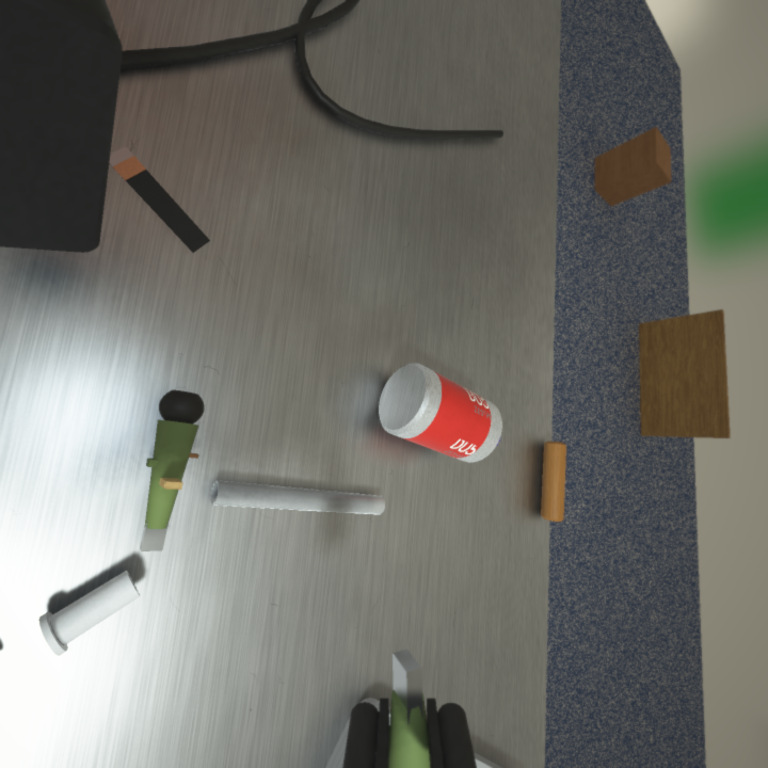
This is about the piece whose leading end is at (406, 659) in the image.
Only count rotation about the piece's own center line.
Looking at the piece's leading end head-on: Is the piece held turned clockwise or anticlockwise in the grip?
Anticlockwise
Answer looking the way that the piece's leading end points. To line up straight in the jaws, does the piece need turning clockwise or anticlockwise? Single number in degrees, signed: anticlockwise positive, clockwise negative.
26
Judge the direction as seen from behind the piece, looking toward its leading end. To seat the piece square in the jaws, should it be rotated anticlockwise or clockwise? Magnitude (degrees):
26° anticlockwise
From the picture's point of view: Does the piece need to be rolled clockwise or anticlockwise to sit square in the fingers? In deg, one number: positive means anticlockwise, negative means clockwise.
-26
